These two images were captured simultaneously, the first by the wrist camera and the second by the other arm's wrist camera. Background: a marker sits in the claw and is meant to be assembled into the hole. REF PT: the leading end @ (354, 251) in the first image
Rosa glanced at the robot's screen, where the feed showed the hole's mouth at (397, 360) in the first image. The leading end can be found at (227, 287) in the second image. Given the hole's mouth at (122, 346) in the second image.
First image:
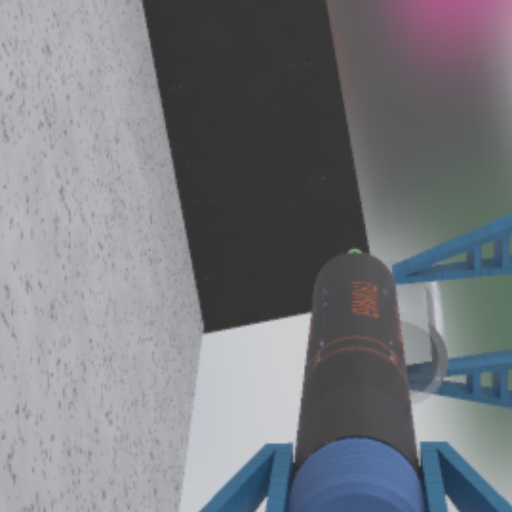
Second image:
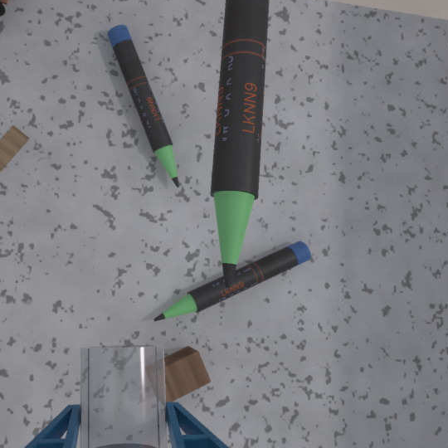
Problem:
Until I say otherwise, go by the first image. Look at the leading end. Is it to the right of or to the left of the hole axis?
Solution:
left
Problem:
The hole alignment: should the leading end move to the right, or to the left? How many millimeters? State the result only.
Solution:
11.8 mm right
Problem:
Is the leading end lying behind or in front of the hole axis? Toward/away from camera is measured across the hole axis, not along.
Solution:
in front
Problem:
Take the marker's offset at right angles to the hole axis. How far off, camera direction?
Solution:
38.3 mm too close to the camera.
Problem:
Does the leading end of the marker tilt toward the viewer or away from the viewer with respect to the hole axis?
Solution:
away
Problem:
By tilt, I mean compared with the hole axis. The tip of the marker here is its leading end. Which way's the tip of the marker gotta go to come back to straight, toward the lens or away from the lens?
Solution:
Toward
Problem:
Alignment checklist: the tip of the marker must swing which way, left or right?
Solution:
right
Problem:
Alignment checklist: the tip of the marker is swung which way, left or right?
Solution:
left
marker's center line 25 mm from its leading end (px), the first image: (354, 279)
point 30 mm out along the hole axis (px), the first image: (397, 419)
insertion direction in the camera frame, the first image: [0.02, -0.15, 0.99]
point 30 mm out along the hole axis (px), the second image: (120, 256)
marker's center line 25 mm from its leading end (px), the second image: (232, 220)
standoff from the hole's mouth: 19.2 mm
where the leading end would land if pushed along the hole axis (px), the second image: (231, 342)
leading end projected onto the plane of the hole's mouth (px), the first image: (357, 223)
